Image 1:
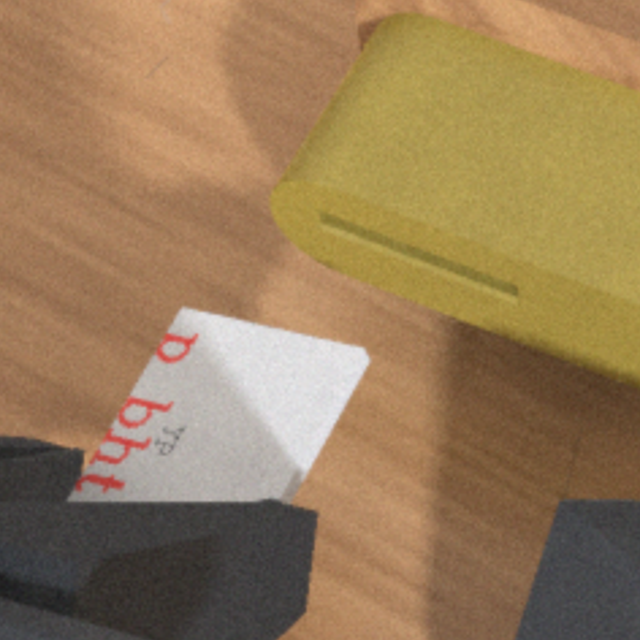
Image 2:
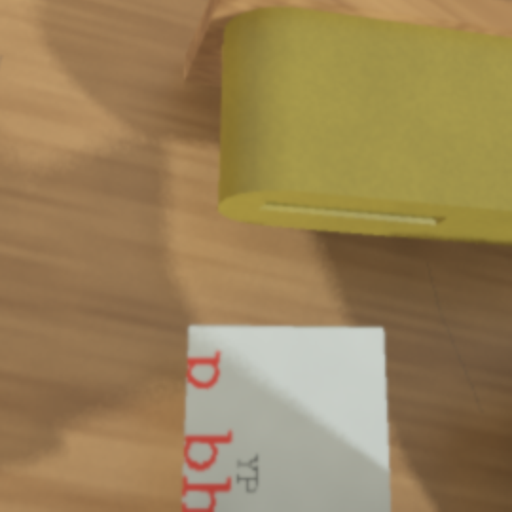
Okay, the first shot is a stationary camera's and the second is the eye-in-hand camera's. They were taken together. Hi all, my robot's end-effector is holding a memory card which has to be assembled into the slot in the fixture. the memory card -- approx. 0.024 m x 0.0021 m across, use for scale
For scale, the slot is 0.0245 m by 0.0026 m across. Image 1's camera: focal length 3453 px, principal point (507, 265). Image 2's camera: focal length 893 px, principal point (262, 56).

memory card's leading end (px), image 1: (275, 332)
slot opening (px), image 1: (414, 256)
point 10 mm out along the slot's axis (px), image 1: (373, 324)
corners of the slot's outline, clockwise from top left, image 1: (316, 211), (514, 287), (514, 301), (318, 225)
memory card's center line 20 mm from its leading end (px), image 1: (190, 479)
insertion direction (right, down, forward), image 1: [0.44, -0.75, 0.50]
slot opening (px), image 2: (354, 213)
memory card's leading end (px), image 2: (286, 326)
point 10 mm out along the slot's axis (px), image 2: (357, 288)
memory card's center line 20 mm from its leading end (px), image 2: (286, 505)
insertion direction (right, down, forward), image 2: [0.01, -0.90, 0.44]
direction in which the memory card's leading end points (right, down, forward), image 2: [0.01, -0.92, 0.40]
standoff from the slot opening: 15 mm
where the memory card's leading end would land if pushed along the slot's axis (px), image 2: (286, 208)
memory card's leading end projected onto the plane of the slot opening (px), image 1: (339, 229)

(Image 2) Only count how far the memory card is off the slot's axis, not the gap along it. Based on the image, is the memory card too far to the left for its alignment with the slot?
Yes

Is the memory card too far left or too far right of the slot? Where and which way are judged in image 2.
left

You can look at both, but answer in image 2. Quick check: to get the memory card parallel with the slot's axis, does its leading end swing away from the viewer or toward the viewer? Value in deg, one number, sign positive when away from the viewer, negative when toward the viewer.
3

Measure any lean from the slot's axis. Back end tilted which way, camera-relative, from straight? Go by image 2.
Away from the camera.

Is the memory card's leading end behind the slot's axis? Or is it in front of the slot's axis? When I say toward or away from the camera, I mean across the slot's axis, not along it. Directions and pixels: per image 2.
in front

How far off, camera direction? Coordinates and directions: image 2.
3 mm too close to the camera.

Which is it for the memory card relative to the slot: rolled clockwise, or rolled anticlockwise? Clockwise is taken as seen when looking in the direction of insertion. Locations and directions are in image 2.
anticlockwise

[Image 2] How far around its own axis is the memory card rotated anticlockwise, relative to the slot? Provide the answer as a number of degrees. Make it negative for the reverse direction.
15

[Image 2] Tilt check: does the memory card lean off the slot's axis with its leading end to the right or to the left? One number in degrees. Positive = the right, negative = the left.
0
